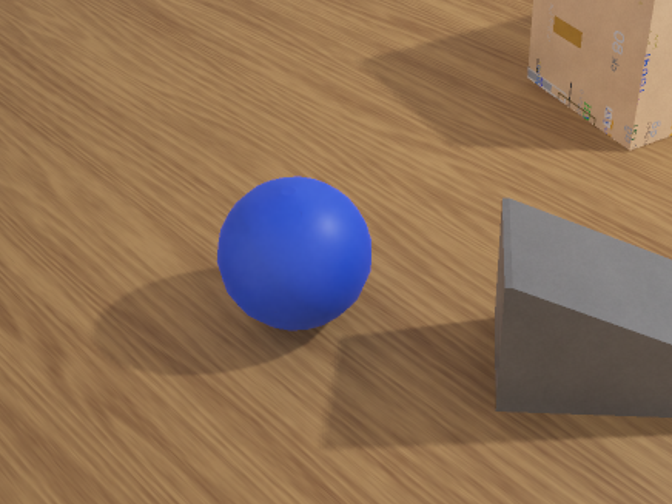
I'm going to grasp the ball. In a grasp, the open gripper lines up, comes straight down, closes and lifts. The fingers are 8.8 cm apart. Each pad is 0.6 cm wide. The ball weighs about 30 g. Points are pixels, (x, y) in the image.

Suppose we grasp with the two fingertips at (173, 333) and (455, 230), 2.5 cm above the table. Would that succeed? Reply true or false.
false
